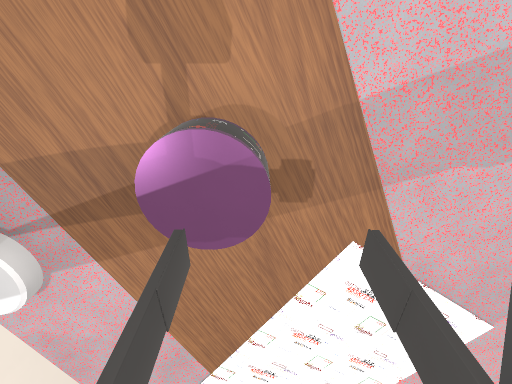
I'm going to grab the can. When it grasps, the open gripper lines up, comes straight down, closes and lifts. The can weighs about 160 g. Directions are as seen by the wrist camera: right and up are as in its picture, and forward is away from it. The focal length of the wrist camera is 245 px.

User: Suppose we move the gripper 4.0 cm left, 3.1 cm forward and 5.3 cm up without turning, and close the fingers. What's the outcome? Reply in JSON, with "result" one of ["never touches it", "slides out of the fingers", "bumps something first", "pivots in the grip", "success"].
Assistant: {"result": "success"}
